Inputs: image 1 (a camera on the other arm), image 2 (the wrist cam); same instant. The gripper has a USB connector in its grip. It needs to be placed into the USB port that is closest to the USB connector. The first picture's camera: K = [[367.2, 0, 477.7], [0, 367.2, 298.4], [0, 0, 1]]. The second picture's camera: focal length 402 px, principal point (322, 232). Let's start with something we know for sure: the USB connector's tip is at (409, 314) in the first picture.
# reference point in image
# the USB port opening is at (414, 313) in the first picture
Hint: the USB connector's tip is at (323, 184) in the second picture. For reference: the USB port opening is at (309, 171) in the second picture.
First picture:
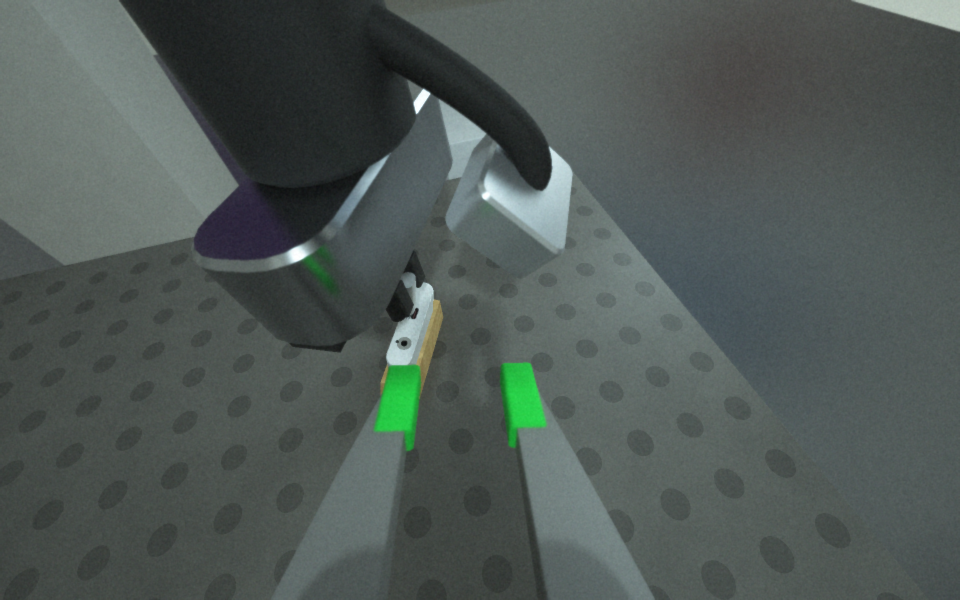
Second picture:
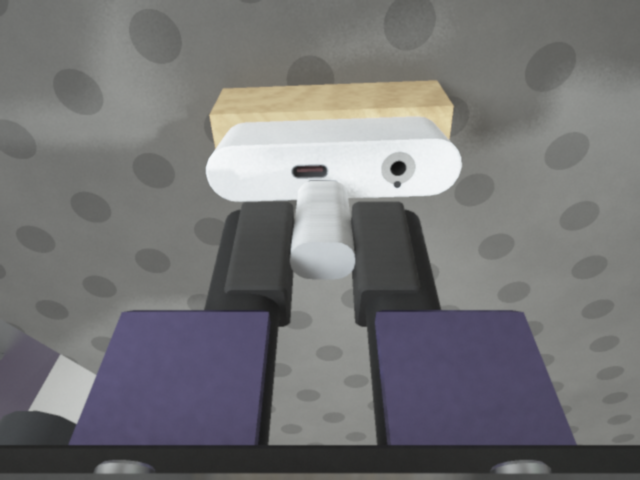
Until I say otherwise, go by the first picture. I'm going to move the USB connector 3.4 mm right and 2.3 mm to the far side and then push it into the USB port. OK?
No. Twist the USB connector 2° counterclockwise, as seen from its back end. Then make that move, and slide it straight in.

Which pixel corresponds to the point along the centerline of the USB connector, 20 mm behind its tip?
(408, 295)

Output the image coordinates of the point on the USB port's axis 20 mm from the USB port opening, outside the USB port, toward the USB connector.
(413, 295)

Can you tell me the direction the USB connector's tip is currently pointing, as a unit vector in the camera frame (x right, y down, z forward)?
[-0.12, 0.59, 0.80]

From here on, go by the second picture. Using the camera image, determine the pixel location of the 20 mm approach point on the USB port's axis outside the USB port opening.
(307, 206)

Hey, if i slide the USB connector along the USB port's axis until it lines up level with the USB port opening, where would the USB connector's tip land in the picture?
(323, 179)

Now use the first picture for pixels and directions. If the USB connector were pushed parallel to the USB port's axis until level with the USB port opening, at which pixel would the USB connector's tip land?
(409, 316)

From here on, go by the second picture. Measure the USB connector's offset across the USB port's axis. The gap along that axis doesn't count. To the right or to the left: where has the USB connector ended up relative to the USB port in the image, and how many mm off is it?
To the right, 3.5 mm

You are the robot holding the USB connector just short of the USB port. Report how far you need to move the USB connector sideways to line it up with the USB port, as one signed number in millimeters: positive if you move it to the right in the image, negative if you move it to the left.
-3.5 mm
